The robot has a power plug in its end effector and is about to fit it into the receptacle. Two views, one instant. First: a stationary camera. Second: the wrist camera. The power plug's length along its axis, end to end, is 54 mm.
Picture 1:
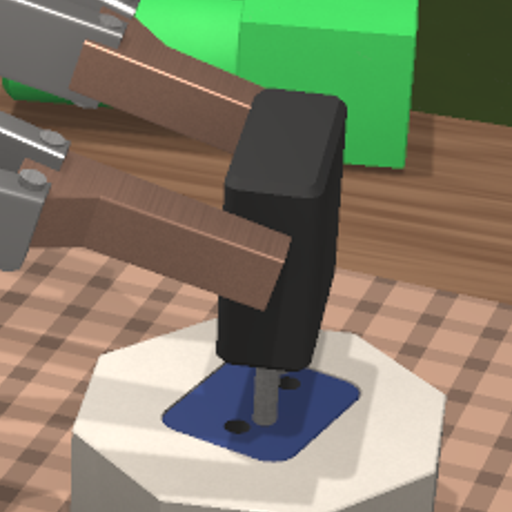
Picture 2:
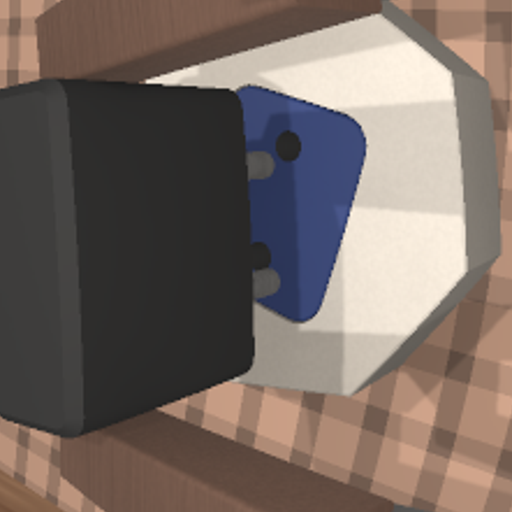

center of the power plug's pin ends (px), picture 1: (271, 395)
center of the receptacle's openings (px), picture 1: (262, 404)
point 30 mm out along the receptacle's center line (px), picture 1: (271, 263)
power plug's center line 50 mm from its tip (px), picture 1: (286, 155)
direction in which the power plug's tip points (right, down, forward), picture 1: [-0.08, 0.84, 0.54]
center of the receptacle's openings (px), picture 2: (273, 202)
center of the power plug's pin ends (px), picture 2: (268, 223)
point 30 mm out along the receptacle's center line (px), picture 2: (158, 217)
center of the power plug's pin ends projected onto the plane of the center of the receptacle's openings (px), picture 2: (268, 223)
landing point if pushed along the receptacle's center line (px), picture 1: (271, 396)

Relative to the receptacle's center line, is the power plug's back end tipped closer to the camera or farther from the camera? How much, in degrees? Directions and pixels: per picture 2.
0°

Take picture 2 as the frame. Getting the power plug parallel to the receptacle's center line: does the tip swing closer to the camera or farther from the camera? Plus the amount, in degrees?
0°

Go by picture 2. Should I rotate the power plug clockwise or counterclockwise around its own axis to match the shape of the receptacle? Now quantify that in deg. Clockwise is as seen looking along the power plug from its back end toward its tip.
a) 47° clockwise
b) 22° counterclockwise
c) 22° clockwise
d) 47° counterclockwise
c

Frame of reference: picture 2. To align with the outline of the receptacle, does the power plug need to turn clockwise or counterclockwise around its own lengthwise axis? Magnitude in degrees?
clockwise, 22°

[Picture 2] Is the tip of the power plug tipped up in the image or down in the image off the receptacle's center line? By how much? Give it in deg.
0°

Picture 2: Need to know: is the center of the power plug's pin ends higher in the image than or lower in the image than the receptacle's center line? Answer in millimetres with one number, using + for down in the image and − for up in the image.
+3

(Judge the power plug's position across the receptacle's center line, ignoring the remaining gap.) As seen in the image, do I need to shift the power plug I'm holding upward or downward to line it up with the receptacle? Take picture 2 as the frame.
upward

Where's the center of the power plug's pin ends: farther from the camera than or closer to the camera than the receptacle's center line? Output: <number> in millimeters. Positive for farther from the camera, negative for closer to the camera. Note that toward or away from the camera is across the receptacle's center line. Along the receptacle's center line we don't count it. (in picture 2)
+2

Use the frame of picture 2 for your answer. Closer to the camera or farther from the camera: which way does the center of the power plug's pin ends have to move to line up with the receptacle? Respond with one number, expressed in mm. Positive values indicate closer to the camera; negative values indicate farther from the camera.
+2
